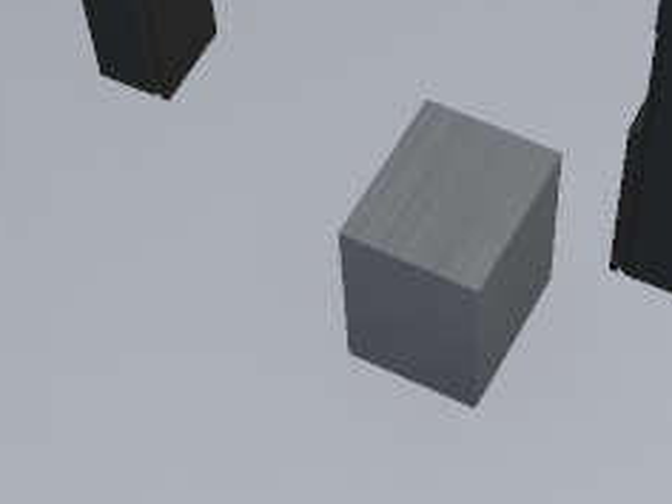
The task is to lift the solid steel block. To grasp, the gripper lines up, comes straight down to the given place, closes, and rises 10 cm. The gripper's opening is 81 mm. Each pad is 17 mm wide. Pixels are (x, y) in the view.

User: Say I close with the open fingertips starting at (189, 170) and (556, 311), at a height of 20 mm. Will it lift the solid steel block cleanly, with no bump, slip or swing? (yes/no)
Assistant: yes
